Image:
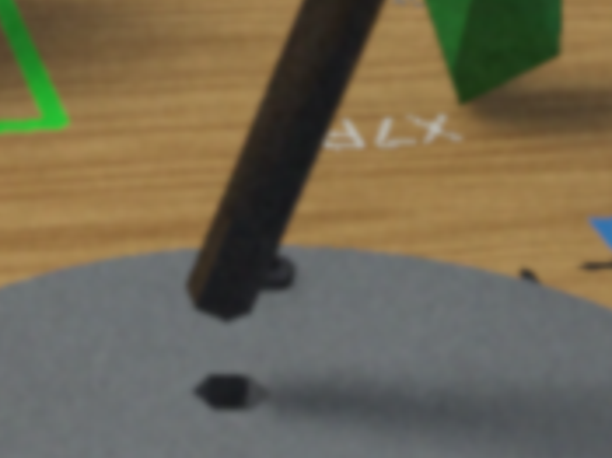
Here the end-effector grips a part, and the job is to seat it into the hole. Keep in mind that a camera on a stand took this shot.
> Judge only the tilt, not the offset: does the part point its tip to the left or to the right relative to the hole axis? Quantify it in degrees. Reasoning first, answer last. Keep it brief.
Tip at [216, 303]
20 mm back along its center line: [294, 116]
If it were straight, that would be at [230, 93]
The difference has a component of 65.8 px to the right
At about 11.95 px/mm, that's 65.8 / 11.95 = 5.5 mm
Its top leans asin(5.5 / 20) = 16° that way, so its tip points to the left
Final answer: 16° left
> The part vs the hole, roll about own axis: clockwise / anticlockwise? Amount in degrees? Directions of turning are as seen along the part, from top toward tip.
15° clockwise
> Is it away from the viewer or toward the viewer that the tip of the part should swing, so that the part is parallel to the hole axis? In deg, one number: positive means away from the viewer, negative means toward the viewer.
-6
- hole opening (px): [231, 392]
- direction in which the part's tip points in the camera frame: [-0.32, 0.71, 0.63]
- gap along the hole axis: 9.4 mm
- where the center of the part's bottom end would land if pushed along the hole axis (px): [210, 393]
